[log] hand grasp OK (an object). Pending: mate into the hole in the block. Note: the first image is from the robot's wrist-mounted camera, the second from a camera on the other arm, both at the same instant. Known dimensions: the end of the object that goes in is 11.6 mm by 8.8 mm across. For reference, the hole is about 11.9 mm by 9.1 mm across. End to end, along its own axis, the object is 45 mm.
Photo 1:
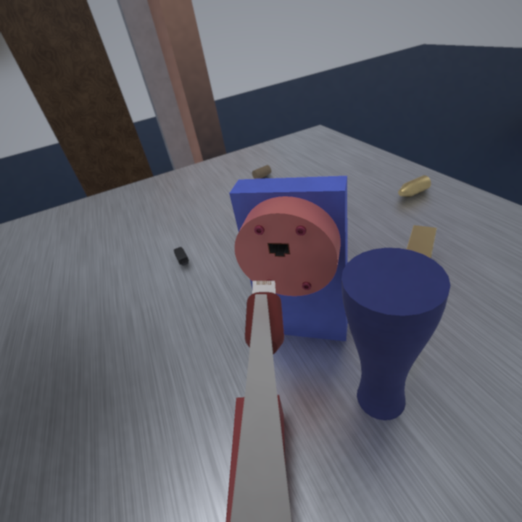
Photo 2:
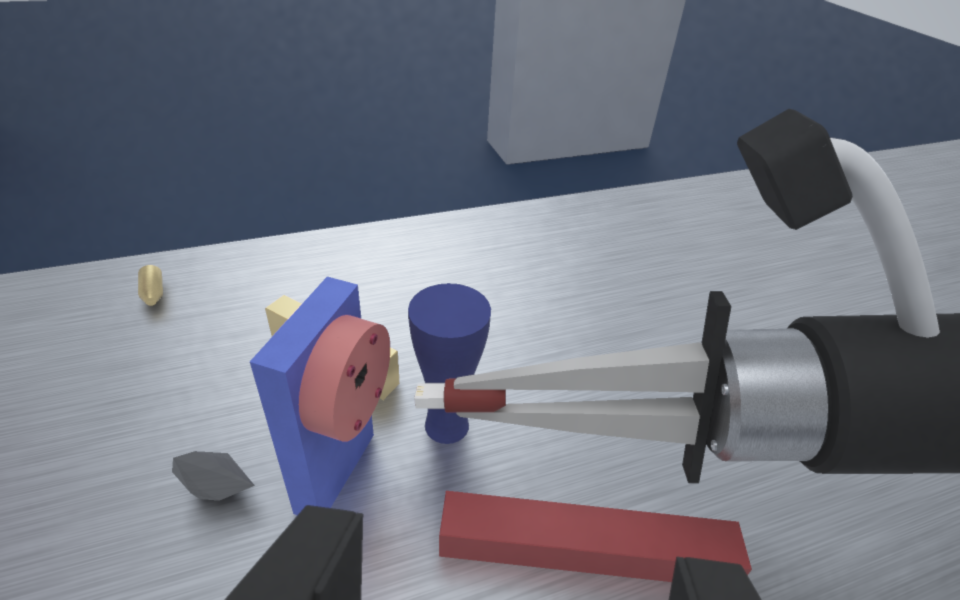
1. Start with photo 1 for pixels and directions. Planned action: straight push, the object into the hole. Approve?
No. Swing the object's back end 12° to the left and 13° further from the camera, pivoting on its tip. Turn it 8° anticlockwise, as seen from its back end. Shift the object 0.8 mm to the right and 1.4 mm nearer to the camera. Then guide it straight in.
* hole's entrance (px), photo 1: (278, 248)
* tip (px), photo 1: (263, 285)
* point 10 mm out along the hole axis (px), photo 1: (275, 258)
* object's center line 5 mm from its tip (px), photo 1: (263, 291)
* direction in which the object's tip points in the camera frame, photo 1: [0.00, -0.52, 0.86]
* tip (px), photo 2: (416, 395)
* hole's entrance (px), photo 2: (361, 375)
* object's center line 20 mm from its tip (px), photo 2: (455, 395)
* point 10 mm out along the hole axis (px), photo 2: (378, 381)
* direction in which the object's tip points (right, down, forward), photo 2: [-1.00, 0.02, 0.08]
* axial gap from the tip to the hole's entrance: 31.7 mm
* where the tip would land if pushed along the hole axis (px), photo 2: (360, 378)
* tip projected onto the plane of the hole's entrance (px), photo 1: (277, 249)
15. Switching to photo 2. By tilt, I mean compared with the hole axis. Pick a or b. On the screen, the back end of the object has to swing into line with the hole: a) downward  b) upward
a
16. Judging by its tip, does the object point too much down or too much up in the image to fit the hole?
down
